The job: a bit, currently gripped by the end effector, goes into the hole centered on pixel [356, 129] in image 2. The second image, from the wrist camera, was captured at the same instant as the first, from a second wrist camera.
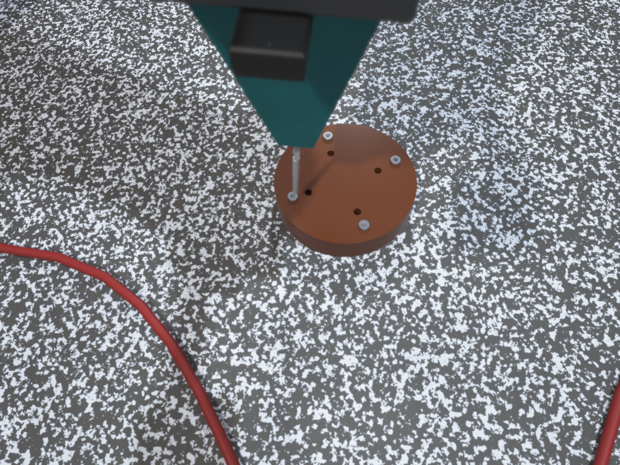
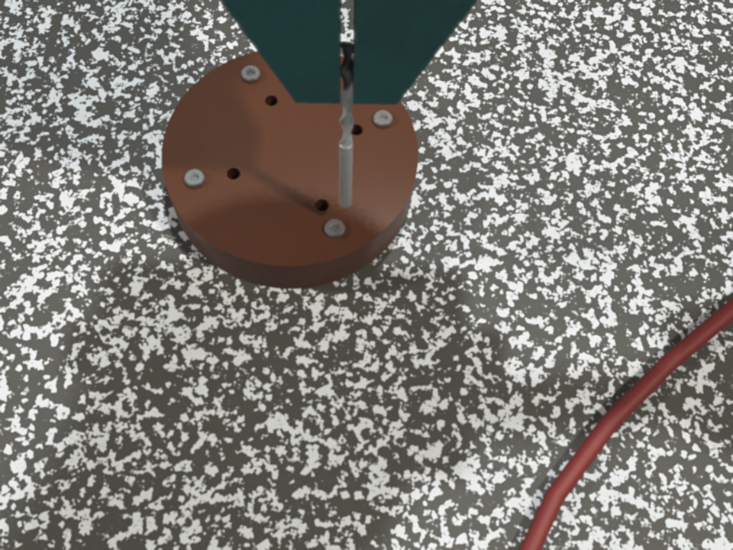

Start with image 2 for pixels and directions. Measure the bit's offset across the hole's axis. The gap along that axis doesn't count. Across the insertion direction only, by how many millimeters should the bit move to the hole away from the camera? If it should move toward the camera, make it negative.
+28.8 mm
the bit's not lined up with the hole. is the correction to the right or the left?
to the right
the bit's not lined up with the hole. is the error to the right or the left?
to the left
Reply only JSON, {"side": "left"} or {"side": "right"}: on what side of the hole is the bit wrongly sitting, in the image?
{"side": "left"}
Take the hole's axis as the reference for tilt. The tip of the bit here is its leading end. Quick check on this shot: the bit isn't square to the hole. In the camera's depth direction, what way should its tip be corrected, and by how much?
Away from the camera, 4°
